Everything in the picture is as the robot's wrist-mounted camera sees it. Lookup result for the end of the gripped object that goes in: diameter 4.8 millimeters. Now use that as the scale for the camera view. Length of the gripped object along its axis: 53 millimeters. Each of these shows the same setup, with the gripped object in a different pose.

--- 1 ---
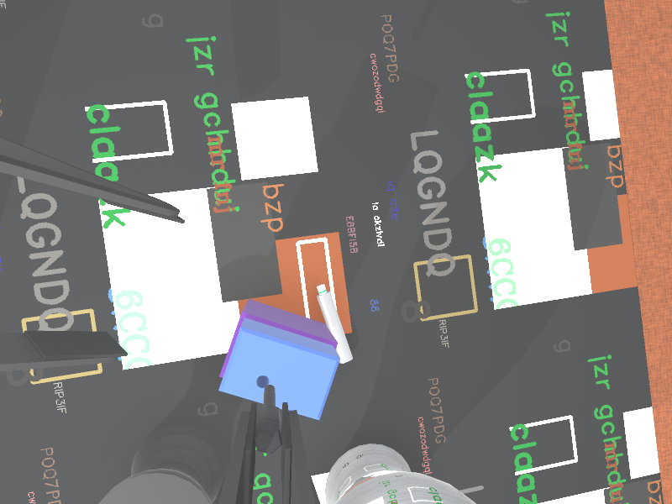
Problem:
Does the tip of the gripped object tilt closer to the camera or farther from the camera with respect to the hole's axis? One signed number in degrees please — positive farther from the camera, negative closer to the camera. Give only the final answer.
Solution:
0
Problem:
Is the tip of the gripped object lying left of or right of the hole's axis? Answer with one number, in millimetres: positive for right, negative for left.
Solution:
+3.3
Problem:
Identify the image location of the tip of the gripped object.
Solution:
(269, 390)

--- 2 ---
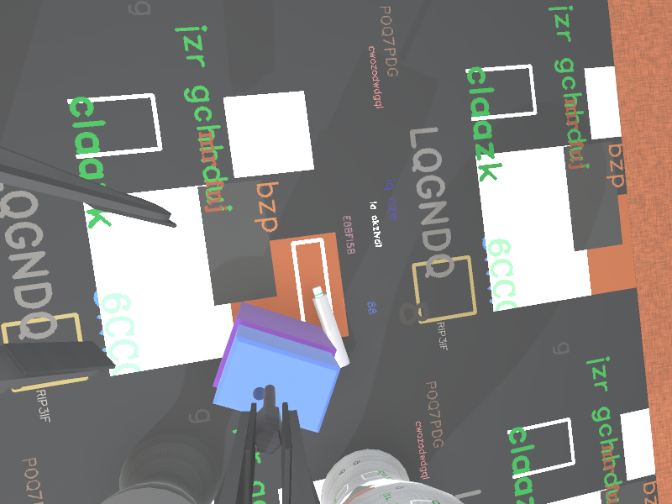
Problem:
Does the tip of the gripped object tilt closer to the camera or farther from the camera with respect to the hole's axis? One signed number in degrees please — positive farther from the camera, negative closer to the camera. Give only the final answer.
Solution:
+1
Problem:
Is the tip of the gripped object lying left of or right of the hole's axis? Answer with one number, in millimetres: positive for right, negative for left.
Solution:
+4.4
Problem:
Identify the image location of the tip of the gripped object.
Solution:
(269, 390)

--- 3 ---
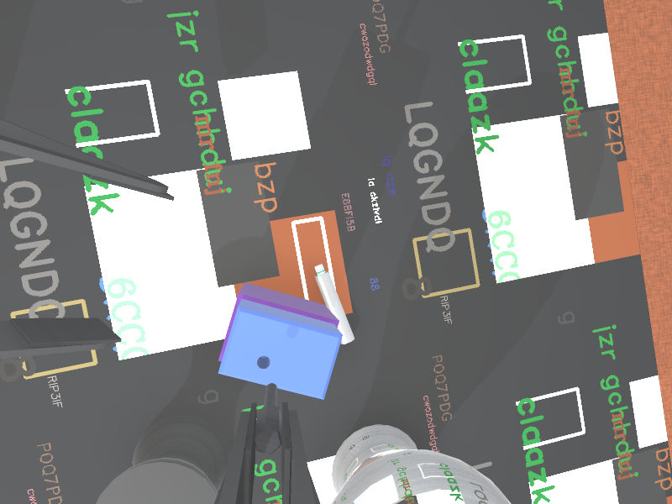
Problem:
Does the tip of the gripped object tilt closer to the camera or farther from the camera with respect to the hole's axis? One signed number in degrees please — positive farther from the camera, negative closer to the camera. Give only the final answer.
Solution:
0
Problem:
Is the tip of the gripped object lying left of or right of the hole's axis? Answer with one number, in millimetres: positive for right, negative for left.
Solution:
+3.6
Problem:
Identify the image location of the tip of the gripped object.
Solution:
(271, 388)

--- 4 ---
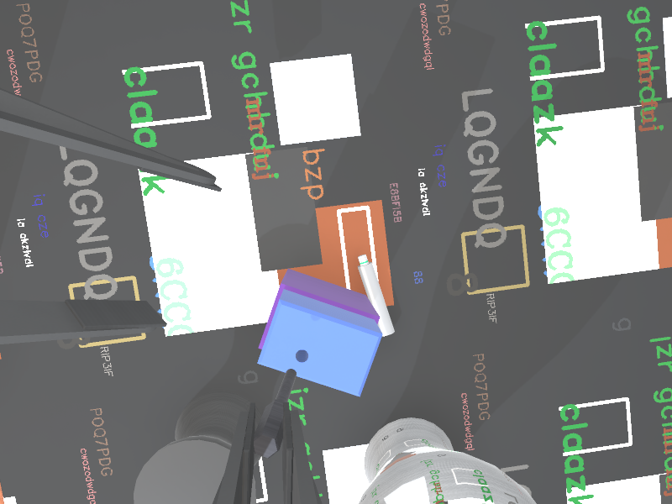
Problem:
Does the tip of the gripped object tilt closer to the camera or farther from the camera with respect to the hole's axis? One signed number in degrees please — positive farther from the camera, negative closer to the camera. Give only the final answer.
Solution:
-6
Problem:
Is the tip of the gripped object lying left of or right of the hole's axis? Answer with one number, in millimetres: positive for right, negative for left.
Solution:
-3.9
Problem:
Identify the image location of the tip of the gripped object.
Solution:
(291, 373)

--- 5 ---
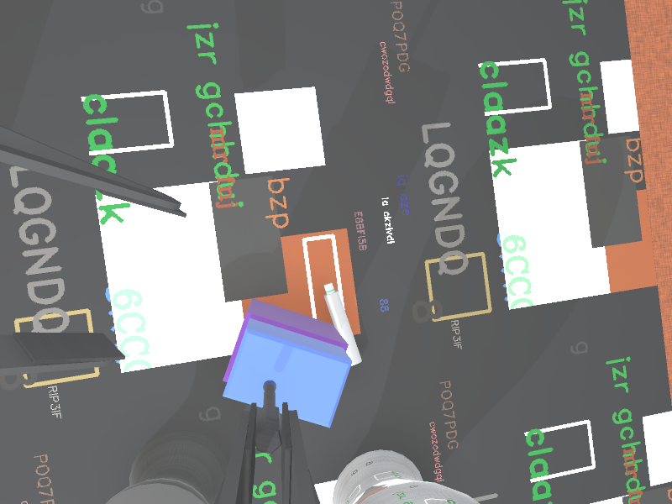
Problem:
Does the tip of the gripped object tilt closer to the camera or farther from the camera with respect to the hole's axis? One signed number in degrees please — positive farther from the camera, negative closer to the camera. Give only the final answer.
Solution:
0
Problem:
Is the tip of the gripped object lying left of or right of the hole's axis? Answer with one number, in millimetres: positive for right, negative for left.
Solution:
0.0
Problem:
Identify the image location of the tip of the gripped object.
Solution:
(269, 390)

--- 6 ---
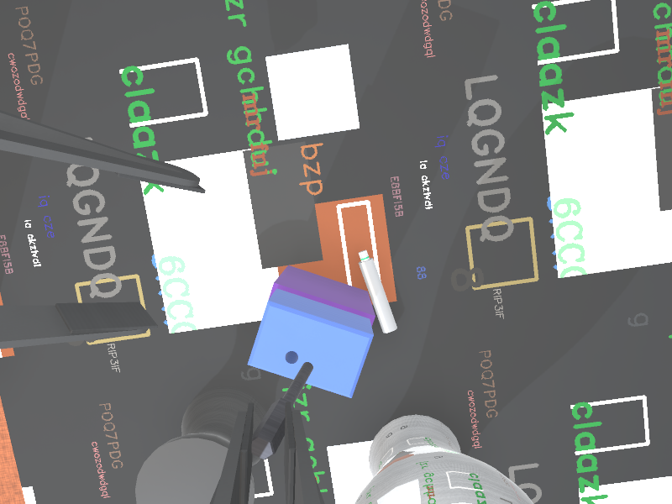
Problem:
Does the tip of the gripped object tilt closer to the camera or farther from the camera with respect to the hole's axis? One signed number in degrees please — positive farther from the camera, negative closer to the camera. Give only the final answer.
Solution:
-12
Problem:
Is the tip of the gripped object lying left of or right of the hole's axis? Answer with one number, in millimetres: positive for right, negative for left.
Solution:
+7.9
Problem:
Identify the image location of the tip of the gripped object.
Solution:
(307, 366)

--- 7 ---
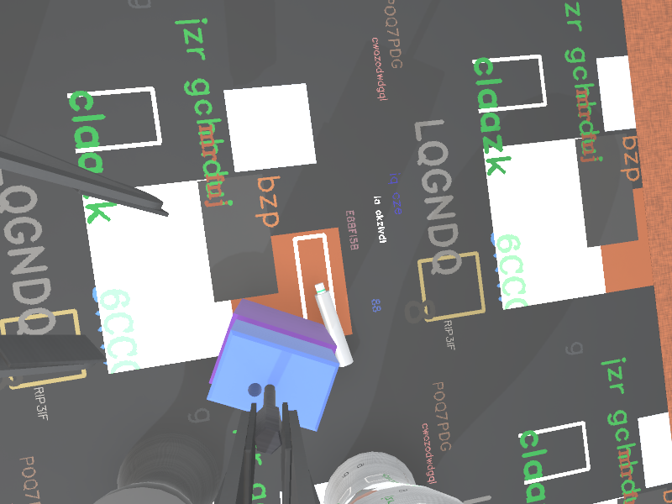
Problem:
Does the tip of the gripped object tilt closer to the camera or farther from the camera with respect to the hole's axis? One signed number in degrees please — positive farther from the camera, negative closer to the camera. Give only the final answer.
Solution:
0
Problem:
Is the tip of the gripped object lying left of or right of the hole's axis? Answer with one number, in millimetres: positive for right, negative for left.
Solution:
+6.3
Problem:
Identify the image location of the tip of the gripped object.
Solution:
(269, 389)

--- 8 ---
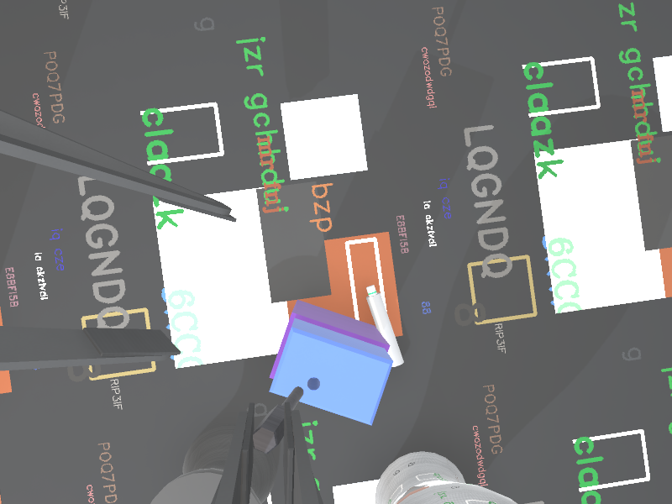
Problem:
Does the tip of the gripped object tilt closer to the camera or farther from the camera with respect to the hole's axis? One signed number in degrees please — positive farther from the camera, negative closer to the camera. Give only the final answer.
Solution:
0
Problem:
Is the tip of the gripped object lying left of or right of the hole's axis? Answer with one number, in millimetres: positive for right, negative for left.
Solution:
-6.5
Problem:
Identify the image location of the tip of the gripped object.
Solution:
(298, 392)
